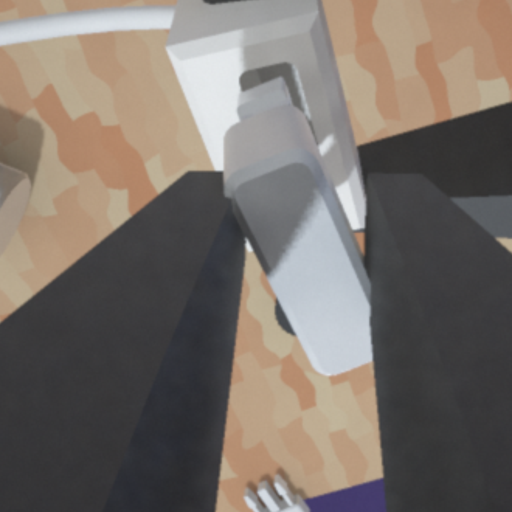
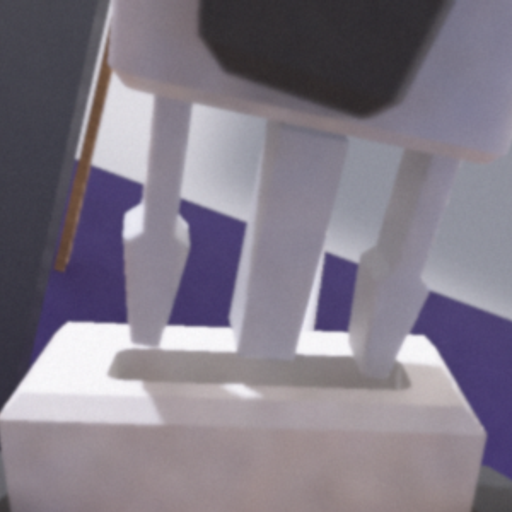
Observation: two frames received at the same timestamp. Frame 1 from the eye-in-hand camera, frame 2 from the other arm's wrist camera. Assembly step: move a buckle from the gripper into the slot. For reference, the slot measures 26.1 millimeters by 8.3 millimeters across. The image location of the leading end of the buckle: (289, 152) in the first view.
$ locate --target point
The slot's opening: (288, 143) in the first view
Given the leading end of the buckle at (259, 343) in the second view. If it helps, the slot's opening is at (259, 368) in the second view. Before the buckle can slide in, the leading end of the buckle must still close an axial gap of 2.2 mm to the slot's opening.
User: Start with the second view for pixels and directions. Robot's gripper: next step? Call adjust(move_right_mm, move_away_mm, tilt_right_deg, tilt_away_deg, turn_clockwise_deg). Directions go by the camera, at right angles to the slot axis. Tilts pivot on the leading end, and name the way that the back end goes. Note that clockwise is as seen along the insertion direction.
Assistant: adjust(0.1, 0.0, -10, 6, 7)

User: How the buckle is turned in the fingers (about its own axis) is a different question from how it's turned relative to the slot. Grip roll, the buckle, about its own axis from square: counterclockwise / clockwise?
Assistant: counterclockwise

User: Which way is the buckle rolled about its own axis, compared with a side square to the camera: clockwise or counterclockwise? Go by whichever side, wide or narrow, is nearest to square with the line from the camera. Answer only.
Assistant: counterclockwise
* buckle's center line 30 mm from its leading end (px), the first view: (314, 266)
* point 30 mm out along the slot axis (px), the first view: (294, 291)
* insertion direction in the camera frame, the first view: [-0.08, -0.63, 0.78]
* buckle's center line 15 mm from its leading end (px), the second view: (299, 162)
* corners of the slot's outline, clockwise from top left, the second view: (118, 346), (399, 357), (415, 391), (102, 380)
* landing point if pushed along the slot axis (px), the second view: (258, 368)
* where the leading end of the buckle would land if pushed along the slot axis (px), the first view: (289, 144)
